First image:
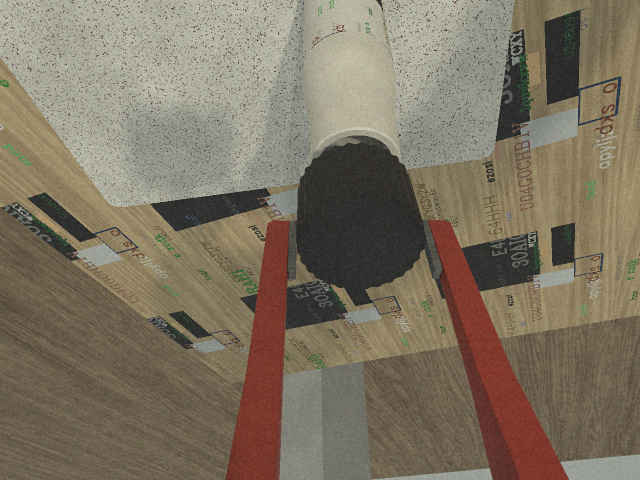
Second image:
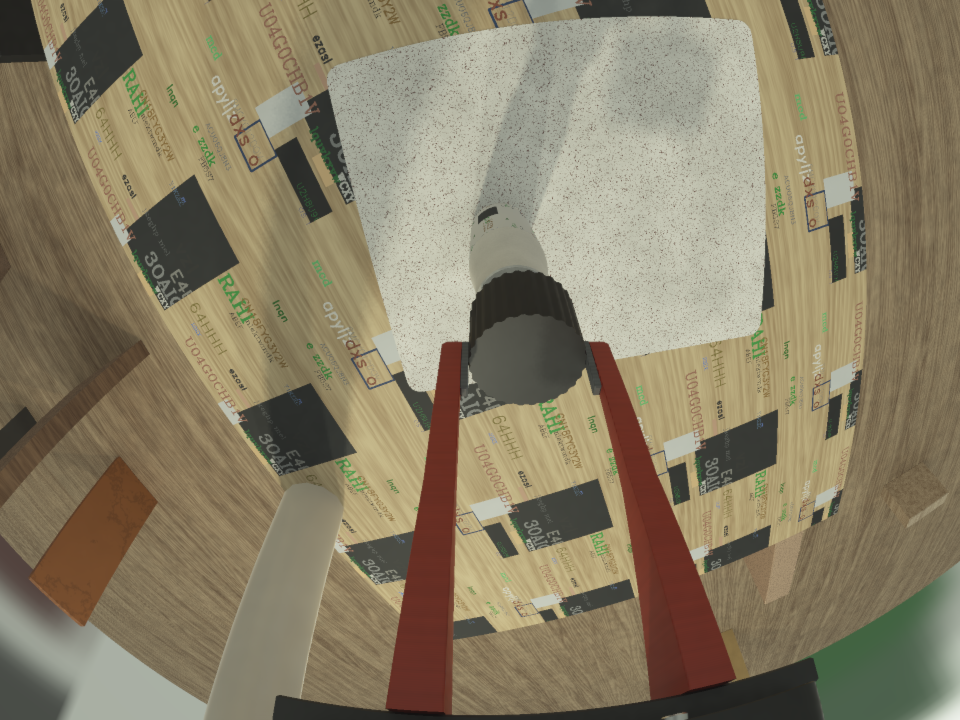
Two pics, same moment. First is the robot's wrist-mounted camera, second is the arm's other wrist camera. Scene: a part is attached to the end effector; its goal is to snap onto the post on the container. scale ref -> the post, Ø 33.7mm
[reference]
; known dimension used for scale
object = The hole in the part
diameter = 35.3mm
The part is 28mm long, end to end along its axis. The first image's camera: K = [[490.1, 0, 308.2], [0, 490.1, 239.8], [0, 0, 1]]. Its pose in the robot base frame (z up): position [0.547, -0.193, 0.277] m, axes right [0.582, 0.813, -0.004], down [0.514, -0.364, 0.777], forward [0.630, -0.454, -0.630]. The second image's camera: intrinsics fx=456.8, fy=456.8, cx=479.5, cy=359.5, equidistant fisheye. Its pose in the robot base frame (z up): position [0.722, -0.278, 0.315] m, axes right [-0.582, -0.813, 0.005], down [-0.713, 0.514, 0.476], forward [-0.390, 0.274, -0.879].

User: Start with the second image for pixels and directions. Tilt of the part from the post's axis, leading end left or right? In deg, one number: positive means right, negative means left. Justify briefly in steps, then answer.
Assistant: Leading end at (522, 315)
20 mm back along its center line: (526, 348)
If it were straight, that would be at (527, 338)
The difference has a component of 2.9 px left
At about 2.89 px/mm, that's 2.9 / 2.89 = 1.0 mm
Its rear end leans asin(1.0 / 20) = 3° that way, so its leading end points right
Answer: 3
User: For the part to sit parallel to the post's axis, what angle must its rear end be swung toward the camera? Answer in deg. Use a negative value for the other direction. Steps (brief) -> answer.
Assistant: Leading end at (522, 315)
20 mm back along its center line: (526, 348)
If it were straight, that would be at (527, 338)
The difference has a component of 9.7 px away from the camera
At about 2.58 px/mm, that's 9.7 / 2.58 = 3.8 mm
Its rear end leans asin(3.8 / 20) = 11° that way, so its leading end points toward the camera
Answer: 11
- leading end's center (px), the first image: (354, 192)
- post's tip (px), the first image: (355, 164)
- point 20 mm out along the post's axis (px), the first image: (358, 204)
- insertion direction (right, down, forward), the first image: [0.00, -0.78, 0.63]
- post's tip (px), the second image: (516, 304)
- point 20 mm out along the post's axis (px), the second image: (520, 324)
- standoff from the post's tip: 13.7 mm
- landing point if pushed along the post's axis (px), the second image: (519, 302)
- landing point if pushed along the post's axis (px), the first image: (352, 166)
